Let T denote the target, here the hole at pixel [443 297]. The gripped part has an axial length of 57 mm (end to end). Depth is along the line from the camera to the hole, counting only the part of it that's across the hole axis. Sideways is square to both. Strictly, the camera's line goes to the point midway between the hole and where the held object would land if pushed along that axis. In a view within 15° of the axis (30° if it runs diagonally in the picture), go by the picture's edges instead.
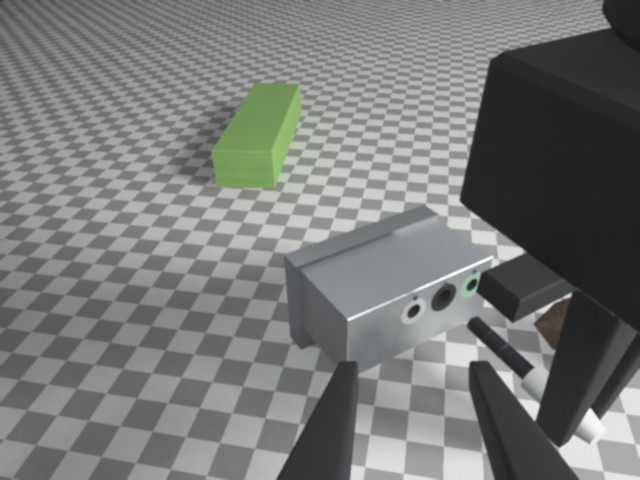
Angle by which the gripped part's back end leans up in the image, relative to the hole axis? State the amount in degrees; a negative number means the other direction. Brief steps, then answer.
Tip at (471, 321)
50 mm back along its center line: (579, 420)
If it were straight, that would be at (583, 412)
The difference has a component of 9.1 px down in the image
At about 3.14 px/mm, that's 9.1 / 3.14 = 2.9 mm
Its back end leans asin(2.9 / 50) = 3° that way, so its tip points up in the image
Answer: -3
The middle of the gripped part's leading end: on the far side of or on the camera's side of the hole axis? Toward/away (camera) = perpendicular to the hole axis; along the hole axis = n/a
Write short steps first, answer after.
Tip at (471, 321), hole at (443, 297)
Gap along the axis ≈ 7.1 mm
Pushed straight in, it lands at (458, 310)
Its miss has a component of 19.6 px away from the camera
Scale that way ≈ 1.4 px/mm
Offset = 19.6 / 1.4 = 14.0 mm
Answer: far side
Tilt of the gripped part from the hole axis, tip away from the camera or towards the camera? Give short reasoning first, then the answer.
If it were straight, the gripped part would be seen about 61° from end-on
It's seen about 65° from end-on
Its back end leans 65 - 61 = 4° away from the camera, so its tip points towards the camera
Answer: towards
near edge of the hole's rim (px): (439, 294)
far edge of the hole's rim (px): (447, 300)
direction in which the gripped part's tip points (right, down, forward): [-0.51, -0.55, 0.66]
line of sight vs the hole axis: 58°
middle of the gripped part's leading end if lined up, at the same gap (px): (456, 308)
